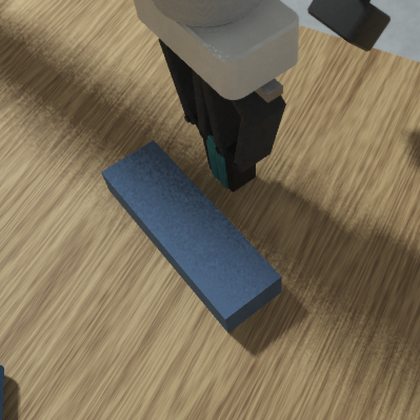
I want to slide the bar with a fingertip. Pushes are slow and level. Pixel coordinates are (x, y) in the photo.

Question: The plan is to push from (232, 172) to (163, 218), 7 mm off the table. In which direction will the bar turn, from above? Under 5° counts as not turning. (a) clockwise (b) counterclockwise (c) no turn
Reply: b
